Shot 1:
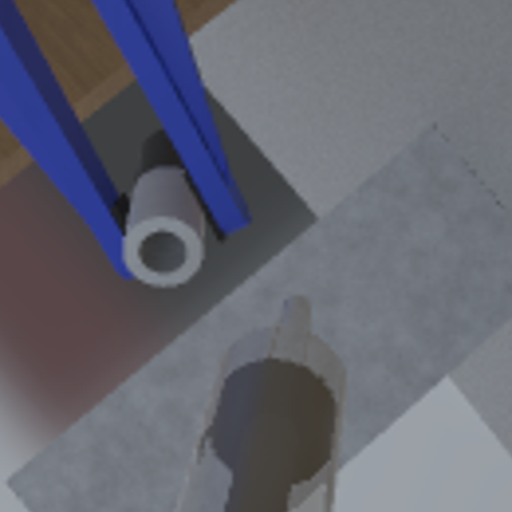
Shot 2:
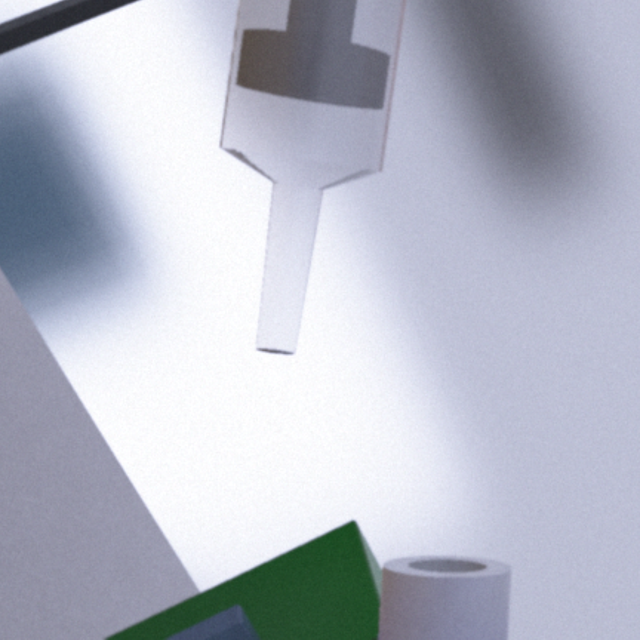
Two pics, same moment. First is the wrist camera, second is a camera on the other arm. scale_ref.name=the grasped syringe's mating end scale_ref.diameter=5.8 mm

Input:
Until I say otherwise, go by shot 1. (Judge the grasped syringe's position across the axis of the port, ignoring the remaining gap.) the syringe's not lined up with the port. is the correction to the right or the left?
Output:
to the left

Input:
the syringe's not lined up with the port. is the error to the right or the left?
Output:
to the right

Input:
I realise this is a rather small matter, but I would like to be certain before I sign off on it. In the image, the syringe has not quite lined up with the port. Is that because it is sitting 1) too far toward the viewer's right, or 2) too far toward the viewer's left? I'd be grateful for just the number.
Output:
1

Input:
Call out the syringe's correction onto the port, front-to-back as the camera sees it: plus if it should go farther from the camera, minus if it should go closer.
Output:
+3 mm

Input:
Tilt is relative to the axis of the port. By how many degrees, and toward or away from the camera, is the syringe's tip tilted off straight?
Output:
4 degrees, away from the camera.

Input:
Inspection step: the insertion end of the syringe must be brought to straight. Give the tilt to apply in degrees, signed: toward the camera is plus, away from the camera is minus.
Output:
4°

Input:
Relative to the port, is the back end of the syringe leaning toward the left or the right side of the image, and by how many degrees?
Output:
Toward the left side, 8 degrees

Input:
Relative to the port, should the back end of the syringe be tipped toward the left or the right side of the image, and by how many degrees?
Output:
Toward the right side, 8 degrees
